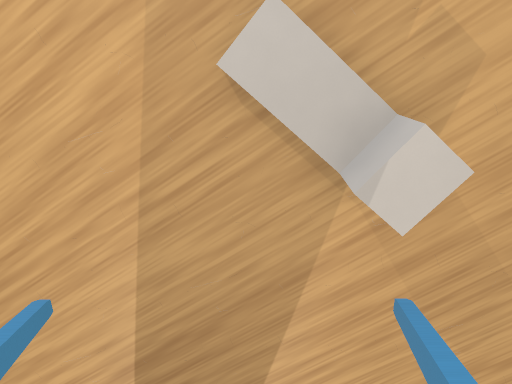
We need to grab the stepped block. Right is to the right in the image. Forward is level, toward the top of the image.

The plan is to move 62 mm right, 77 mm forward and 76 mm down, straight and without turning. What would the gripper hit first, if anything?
Nothing

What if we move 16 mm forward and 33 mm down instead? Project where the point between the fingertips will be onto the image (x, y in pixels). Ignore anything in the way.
(229, 217)

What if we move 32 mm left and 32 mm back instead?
(132, 381)

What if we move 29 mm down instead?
(229, 257)
